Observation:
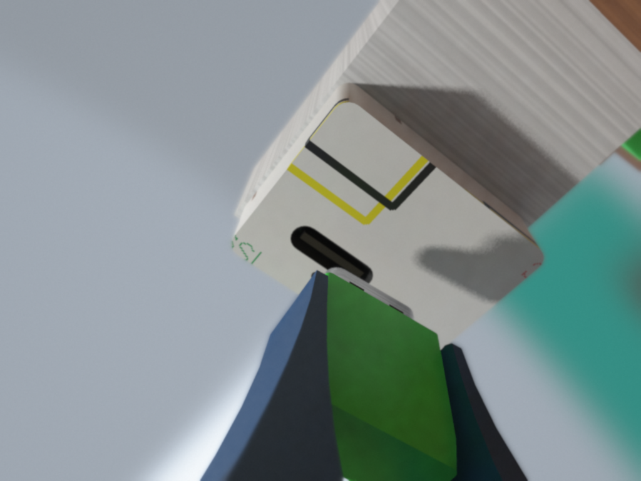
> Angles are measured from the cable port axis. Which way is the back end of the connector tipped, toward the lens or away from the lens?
Toward the lens

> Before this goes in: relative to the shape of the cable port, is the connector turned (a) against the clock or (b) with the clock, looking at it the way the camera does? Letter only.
a

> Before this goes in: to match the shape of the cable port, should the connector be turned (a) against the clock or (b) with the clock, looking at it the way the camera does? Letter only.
b

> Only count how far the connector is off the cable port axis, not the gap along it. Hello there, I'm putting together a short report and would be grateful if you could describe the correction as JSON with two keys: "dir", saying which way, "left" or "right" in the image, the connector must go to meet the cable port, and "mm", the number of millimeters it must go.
{"dir": "left", "mm": 7.5}

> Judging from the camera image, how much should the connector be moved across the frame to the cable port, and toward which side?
7.5 mm toward the left

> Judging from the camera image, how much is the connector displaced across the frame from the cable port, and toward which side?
7.5 mm toward the right

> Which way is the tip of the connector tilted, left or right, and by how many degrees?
Right, 2 degrees

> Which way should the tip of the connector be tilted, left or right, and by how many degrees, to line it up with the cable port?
Left, 2 degrees

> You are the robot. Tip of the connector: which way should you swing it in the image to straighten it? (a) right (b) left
b

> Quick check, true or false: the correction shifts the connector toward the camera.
True

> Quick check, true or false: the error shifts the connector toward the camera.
False
